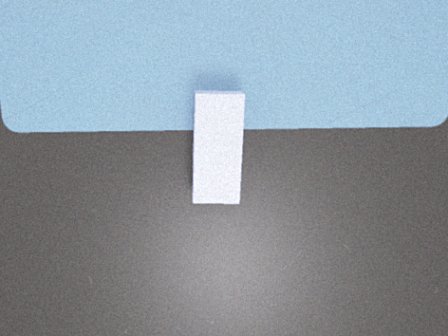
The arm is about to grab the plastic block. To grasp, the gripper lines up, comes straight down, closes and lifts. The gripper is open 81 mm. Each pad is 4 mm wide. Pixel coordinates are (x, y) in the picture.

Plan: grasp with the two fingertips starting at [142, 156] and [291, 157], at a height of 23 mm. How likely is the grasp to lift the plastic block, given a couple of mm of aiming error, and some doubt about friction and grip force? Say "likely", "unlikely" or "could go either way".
unlikely
